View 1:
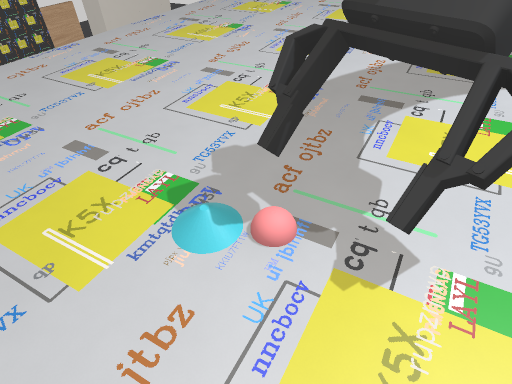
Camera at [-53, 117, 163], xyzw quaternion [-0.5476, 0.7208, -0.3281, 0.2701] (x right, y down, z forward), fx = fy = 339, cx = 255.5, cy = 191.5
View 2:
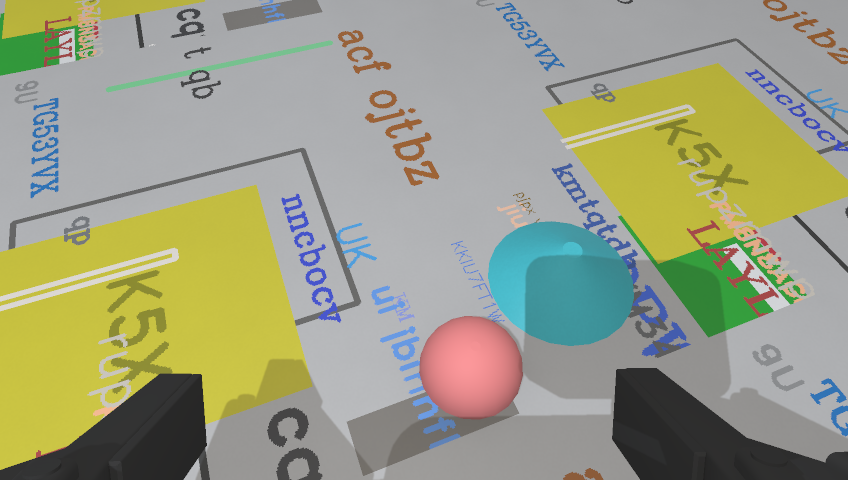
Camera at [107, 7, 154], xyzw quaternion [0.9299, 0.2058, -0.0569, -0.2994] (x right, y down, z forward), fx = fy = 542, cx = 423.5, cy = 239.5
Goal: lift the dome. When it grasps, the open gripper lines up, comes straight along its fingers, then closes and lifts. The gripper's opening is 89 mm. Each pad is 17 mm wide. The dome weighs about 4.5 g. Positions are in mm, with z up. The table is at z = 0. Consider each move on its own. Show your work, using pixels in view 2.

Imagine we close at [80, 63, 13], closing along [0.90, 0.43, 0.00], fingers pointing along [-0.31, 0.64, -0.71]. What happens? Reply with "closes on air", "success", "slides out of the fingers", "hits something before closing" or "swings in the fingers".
Open fingertips: [249, 352] and [569, 349]
Their height above the table: 13 mm
Way in: clear.
The fingers overlap it by 6 mm from their tips.
They meet a corner or a slope.
That's too steep for friction to hold.
Answer: slides out of the fingers

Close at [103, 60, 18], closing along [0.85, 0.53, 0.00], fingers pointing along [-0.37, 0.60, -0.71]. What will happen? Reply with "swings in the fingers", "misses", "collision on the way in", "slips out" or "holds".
Open fingertips: [312, 407] and [651, 366]
Their height above the table: 18 mm
Way in: clear.
Between the pads: nothing. They close 7 mm short of it.
Answer: misses
